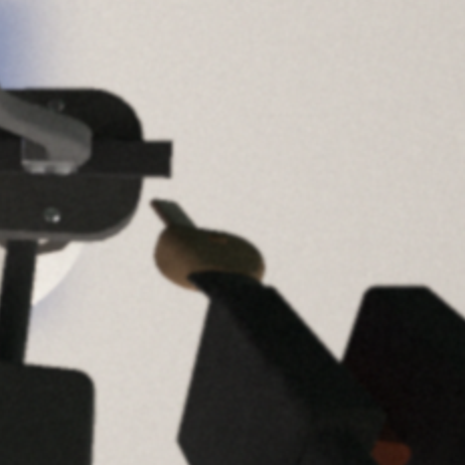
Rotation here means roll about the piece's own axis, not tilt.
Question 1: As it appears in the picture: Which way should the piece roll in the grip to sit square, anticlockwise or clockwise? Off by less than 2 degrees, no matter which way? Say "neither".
Anticlockwise
